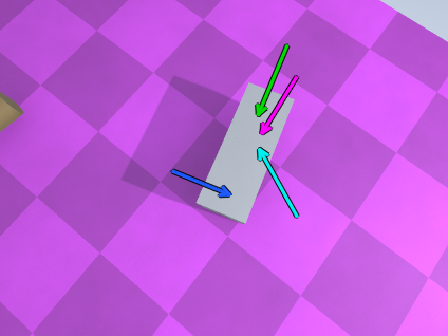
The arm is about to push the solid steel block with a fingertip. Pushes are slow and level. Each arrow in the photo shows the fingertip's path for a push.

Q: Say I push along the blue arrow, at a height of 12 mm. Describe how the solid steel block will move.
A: It slides, and turns counterclockwise by about 30° (seen from above).
